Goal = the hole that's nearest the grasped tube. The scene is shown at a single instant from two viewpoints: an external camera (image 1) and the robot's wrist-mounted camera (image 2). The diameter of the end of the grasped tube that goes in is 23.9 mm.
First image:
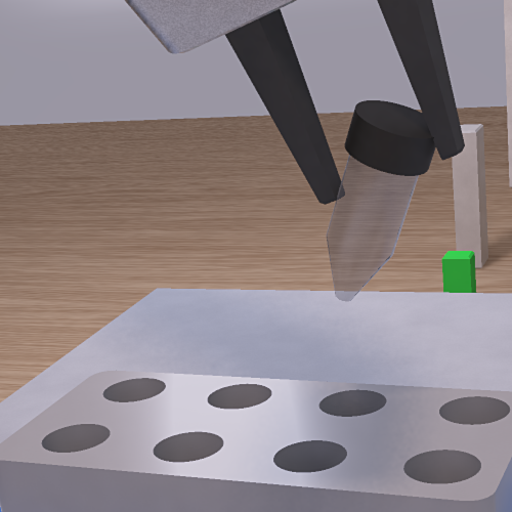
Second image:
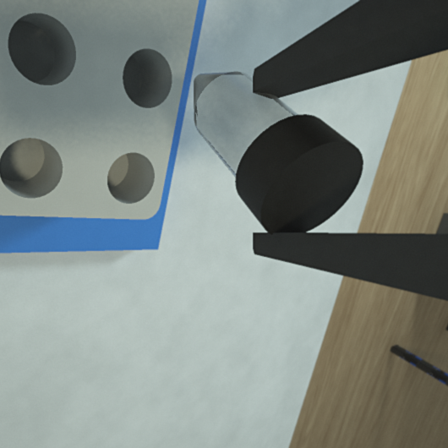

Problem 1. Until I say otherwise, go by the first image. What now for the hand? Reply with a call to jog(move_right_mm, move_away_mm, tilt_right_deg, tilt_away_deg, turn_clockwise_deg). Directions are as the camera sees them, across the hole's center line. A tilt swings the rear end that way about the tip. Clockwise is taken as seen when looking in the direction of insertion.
jog(0.1, 0.1, -19, 12, 0)
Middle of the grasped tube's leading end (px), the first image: [343, 297]
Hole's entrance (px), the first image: [352, 402]
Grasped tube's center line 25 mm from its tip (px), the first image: [362, 234]
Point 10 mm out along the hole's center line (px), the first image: [350, 377]
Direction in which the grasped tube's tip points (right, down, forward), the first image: [-0.24, 0.82, 0.52]
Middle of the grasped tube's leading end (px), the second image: [201, 81]
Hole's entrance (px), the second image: [148, 79]
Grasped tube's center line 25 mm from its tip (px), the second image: [232, 113]
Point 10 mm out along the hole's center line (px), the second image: [159, 79]
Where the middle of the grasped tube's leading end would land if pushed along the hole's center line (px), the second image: [148, 78]
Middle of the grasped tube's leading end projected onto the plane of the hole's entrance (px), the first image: [352, 403]
